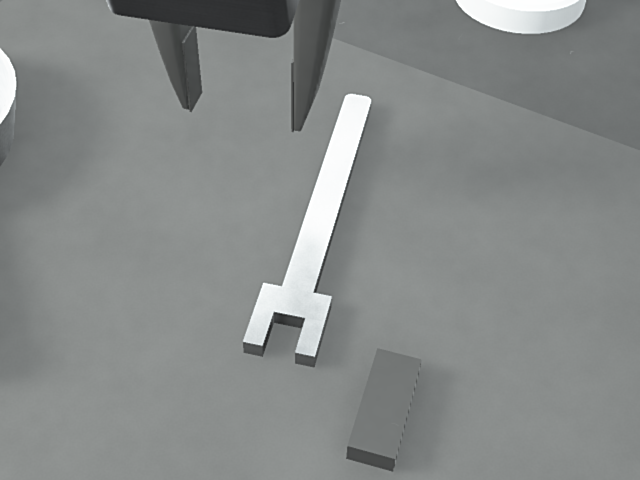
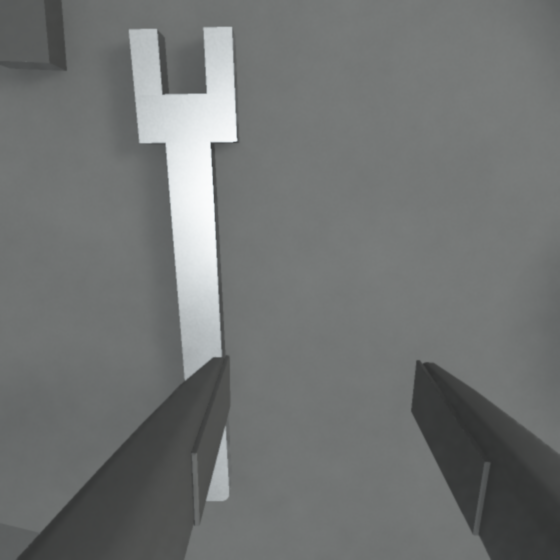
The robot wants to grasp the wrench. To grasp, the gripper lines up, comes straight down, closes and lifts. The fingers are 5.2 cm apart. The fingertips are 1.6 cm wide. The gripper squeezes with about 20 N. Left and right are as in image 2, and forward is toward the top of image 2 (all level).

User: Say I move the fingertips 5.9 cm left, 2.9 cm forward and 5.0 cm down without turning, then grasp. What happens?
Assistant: It's held firmly, and lifts cleanly.

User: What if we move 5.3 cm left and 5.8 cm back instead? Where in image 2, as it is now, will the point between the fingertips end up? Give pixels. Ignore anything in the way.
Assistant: [152, 544]

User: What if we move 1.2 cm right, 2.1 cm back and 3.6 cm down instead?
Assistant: [345, 386]

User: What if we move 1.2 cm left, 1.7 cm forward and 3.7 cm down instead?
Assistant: [281, 291]

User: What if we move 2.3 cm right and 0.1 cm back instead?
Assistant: [403, 387]

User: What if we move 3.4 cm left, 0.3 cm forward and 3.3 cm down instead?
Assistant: [222, 328]

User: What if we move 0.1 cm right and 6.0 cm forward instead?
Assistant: [331, 165]

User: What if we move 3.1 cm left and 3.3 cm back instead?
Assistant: [216, 480]
